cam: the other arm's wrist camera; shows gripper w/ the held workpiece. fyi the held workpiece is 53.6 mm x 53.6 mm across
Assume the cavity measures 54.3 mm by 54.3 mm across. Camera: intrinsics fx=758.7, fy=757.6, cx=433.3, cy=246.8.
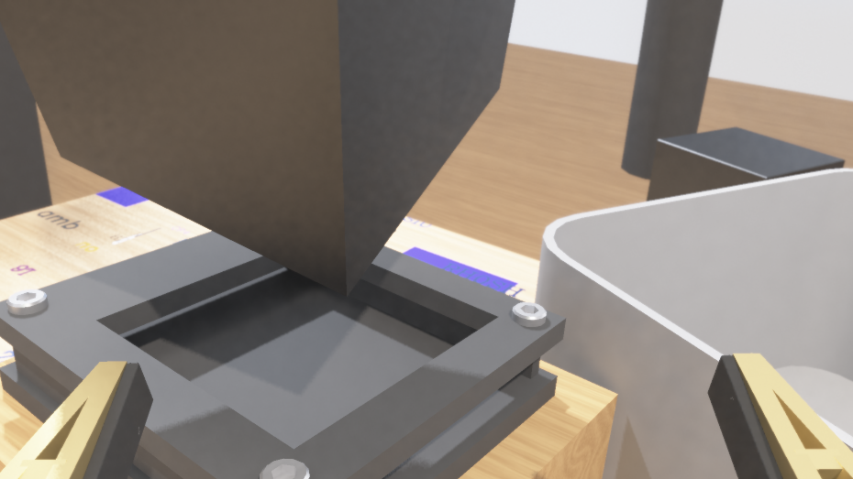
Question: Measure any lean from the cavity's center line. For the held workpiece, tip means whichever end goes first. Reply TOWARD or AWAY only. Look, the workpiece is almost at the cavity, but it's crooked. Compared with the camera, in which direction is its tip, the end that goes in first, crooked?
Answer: AWAY
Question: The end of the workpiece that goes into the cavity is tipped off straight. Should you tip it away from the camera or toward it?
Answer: toward
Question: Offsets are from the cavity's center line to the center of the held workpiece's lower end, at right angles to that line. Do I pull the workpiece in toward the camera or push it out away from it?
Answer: Pull it in toward the camera, 1 mm.
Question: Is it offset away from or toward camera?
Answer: Away
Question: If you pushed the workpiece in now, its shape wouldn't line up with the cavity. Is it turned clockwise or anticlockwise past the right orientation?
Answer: It's turned anticlockwise past it.
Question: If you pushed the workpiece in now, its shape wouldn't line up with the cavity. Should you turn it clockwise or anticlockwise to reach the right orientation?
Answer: Turn it clockwise.
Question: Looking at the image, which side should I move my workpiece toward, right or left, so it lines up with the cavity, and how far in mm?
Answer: Right, 1 mm
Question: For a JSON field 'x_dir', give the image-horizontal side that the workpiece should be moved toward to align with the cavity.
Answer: right
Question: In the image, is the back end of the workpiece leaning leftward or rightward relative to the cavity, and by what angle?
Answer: Leftward, 3.1°
